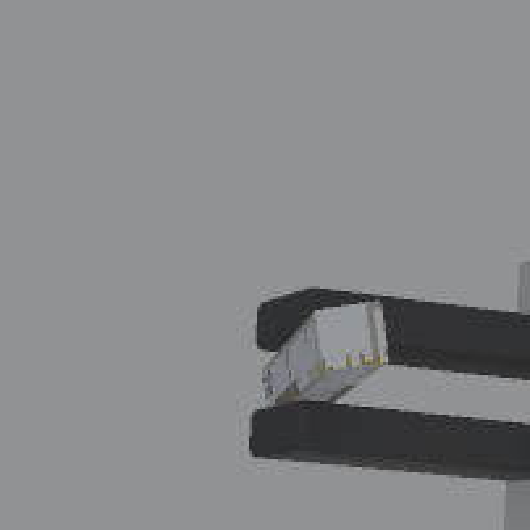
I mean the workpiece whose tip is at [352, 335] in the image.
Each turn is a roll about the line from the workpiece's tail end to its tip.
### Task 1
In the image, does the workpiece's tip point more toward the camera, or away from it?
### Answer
toward
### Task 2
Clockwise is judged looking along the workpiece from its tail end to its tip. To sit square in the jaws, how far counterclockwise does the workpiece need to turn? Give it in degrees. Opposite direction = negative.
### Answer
10
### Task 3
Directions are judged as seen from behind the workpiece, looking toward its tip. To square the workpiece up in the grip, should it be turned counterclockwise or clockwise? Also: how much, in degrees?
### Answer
10° counterclockwise
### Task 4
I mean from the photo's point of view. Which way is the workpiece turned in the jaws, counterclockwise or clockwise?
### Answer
counterclockwise
